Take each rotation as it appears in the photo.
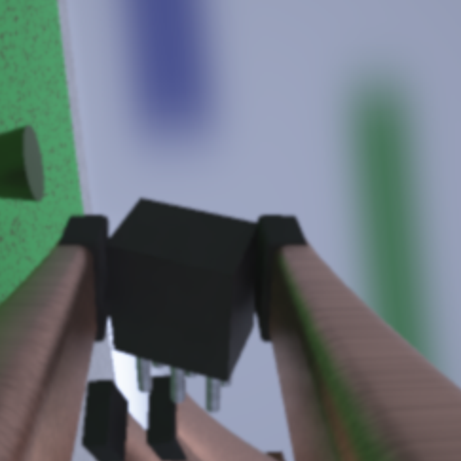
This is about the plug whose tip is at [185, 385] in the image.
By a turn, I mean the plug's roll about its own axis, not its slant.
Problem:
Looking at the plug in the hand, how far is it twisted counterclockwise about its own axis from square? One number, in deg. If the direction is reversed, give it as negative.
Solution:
-21
